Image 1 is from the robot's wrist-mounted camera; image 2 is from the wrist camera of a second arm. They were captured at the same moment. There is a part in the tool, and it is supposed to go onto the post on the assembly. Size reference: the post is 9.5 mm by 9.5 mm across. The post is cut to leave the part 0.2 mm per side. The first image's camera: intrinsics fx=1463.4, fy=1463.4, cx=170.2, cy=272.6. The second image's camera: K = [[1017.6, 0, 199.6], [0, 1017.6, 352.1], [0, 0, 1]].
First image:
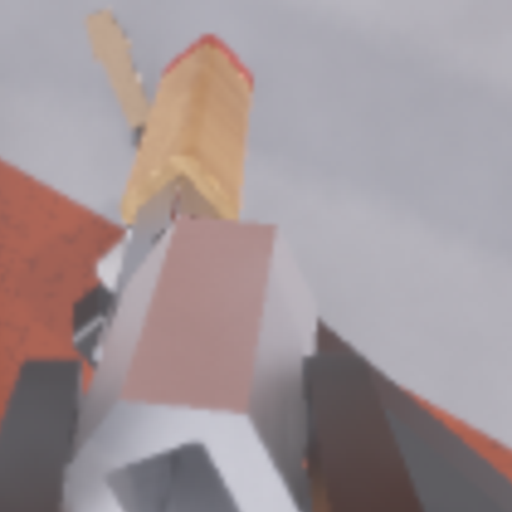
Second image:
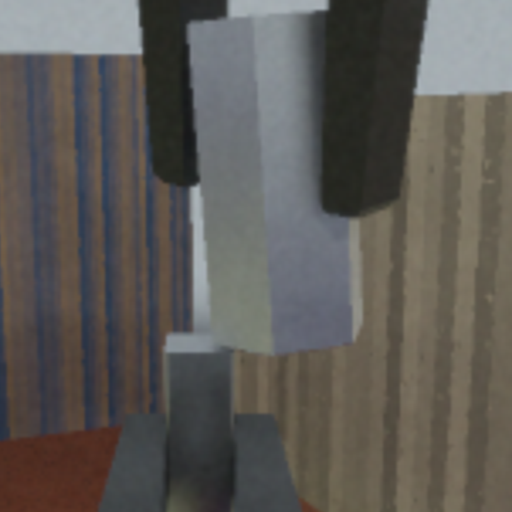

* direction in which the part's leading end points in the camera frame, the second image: [0.08, 0.96, 0.28]
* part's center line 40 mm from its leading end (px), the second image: (272, 32)
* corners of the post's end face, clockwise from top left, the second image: (166, 334), (233, 334), (235, 352), (164, 352)
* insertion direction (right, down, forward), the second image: [0.00, 0.96, 0.27]
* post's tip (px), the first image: (148, 360)
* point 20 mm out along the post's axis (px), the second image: (200, 197)
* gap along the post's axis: 1.0 mm
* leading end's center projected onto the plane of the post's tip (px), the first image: (221, 292)
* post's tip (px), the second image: (200, 343)
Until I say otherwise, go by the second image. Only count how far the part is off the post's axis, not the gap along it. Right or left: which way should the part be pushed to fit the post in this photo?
It should be pushed to the left.
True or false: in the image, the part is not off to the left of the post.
True
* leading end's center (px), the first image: (221, 295)
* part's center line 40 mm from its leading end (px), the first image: (178, 488)
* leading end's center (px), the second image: (288, 334)
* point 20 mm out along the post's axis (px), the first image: (131, 441)
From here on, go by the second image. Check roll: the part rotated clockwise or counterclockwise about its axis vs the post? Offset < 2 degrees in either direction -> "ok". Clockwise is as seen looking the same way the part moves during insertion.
clockwise
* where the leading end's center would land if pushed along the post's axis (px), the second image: (288, 341)
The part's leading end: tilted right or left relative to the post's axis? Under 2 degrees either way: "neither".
right
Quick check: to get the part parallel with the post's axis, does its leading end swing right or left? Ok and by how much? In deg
left, 4 degrees
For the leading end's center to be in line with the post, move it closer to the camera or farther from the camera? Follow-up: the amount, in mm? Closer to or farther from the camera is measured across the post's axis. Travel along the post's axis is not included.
closer, 1.6 mm
